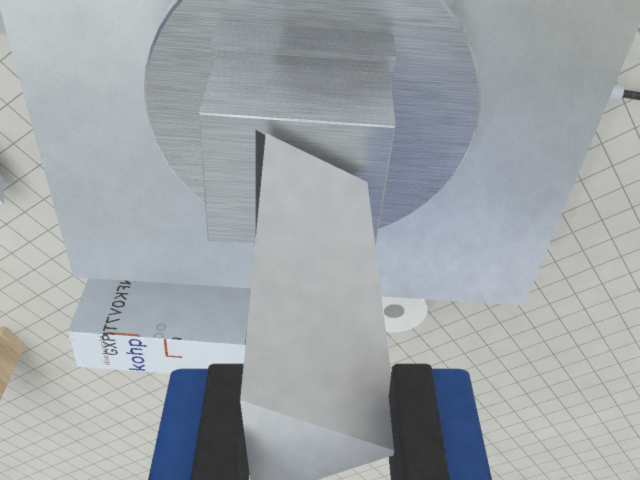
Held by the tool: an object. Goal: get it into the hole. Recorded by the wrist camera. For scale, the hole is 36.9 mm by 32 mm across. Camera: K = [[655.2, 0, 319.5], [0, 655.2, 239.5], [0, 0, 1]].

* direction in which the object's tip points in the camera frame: [-0.01, -0.64, 0.77]
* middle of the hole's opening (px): (294, 188)
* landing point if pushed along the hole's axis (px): (302, 174)
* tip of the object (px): (301, 182)
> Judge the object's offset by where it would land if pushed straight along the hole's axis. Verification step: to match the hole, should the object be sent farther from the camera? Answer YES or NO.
YES
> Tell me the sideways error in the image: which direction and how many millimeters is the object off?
Right, 1.9 mm
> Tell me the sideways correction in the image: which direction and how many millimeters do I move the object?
Left, 1.9 mm
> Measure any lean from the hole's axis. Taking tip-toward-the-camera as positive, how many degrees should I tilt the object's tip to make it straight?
3 degrees
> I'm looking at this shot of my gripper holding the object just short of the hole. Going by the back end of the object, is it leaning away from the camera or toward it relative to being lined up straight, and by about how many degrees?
Toward the camera, 3°
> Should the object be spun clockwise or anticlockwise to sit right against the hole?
clockwise
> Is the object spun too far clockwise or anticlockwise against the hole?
anticlockwise
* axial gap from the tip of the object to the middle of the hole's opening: 3.6 mm
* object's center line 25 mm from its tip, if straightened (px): (296, 246)
